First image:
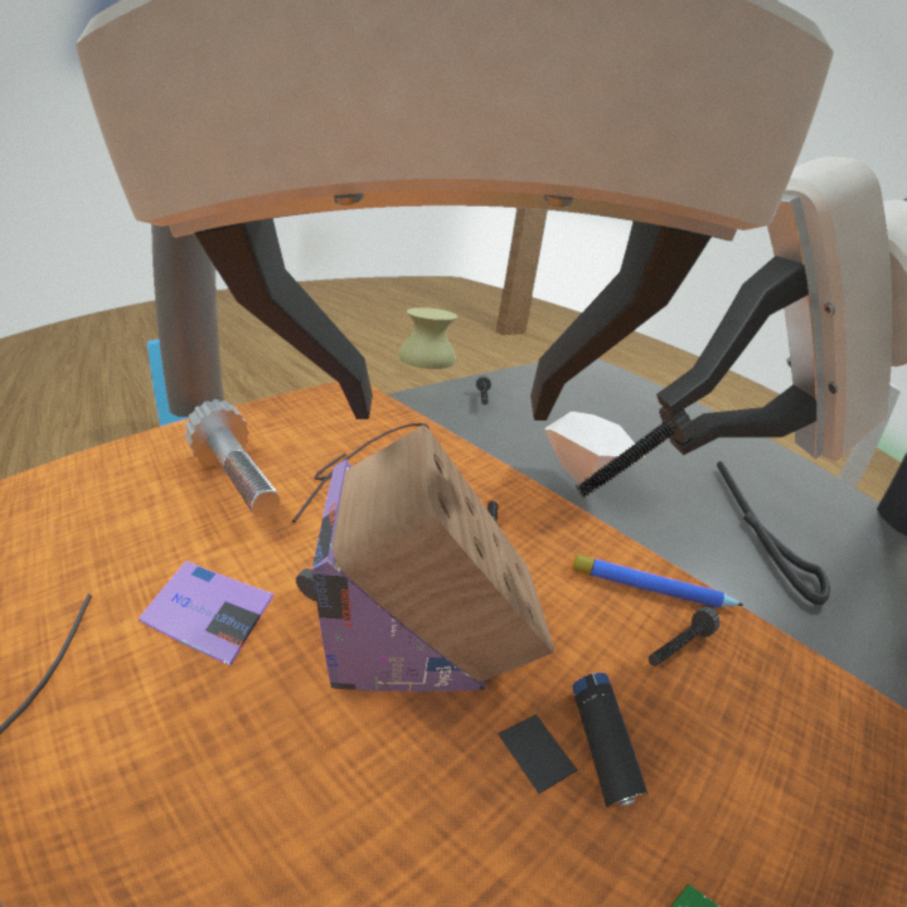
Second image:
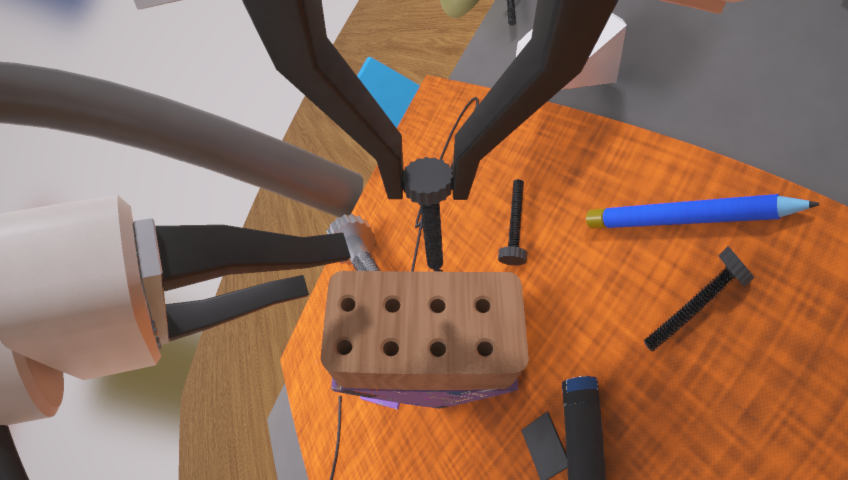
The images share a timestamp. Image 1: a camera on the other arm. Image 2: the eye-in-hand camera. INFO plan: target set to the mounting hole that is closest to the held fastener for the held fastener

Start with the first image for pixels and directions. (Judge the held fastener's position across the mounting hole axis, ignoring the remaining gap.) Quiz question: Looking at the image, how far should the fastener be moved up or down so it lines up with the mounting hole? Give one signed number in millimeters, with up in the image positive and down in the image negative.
-2.7 mm
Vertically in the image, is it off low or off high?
High
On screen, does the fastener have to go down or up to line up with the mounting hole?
Down
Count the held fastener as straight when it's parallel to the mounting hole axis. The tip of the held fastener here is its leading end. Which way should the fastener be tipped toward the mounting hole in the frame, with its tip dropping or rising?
rising
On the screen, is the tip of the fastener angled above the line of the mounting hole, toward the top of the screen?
No
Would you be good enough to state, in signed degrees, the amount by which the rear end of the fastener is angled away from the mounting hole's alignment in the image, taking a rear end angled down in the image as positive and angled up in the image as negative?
-6°
